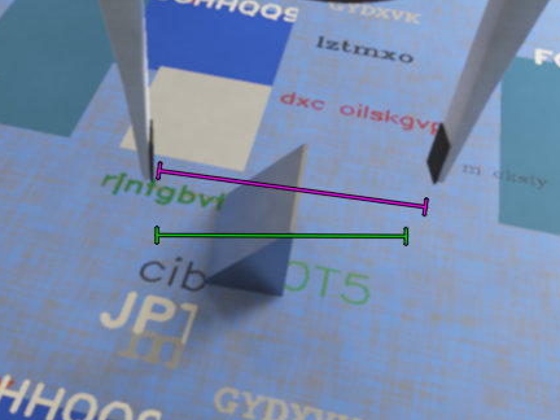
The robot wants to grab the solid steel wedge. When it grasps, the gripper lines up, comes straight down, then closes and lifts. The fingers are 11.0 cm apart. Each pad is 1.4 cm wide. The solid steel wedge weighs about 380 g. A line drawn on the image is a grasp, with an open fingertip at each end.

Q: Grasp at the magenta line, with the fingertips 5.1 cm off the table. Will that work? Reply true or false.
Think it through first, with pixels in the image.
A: Open fingertips: [159, 170] and [425, 206]
Way in: clear.
Between the pads: nothing. They close 0.9 cm short of it.
Answer: false
